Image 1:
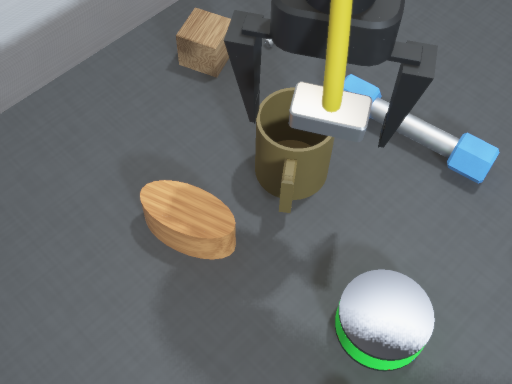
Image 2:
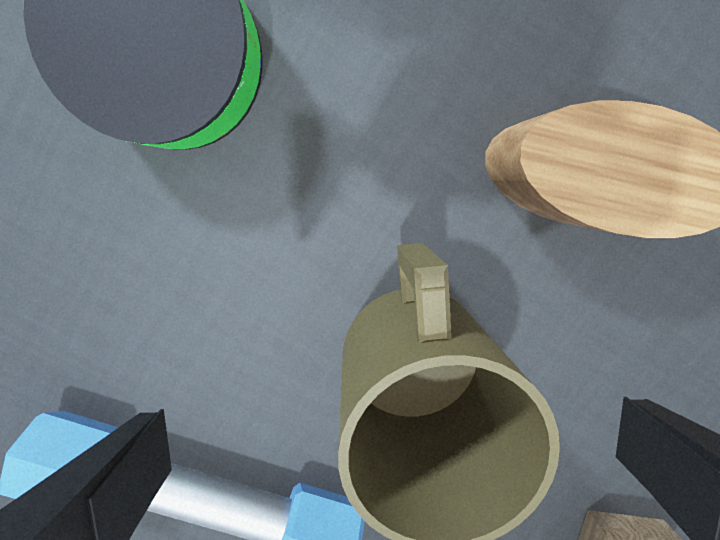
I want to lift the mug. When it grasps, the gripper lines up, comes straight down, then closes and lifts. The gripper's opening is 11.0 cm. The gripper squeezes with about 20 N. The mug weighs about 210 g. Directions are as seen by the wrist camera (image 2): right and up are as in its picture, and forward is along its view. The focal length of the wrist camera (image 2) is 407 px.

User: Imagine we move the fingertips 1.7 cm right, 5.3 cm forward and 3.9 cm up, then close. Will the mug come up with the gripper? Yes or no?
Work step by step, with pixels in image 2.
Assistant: Open fingertips: (282, 273) and (575, 268)
Their height above the table: 6.5 cm
Way in: clear.
The fingers overlap it by 1.0 cm from their tips.
Width at the pads: 1.2 cm
Once gripped, the pads press on it head-on.
Weight: about 210 g
Center of mass: (423, 376), 5.5 cm horizontally from the middle of where it's gripped
The pads can hold that.
Answer: Yes

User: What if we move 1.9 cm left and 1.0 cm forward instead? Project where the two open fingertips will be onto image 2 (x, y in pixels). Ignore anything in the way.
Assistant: (114, 423) and (525, 412)

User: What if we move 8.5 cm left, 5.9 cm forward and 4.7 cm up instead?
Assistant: (19, 254) and (304, 249)
